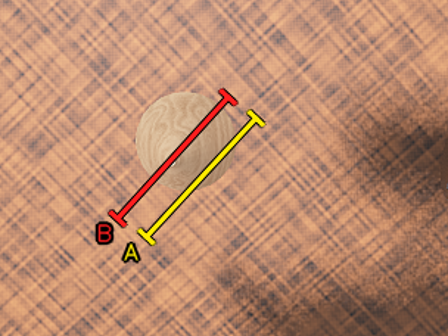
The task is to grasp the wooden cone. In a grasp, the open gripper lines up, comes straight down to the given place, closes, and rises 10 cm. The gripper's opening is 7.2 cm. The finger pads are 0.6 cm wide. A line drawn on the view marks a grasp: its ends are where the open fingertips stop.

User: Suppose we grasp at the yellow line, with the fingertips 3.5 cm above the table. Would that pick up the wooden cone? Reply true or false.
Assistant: false
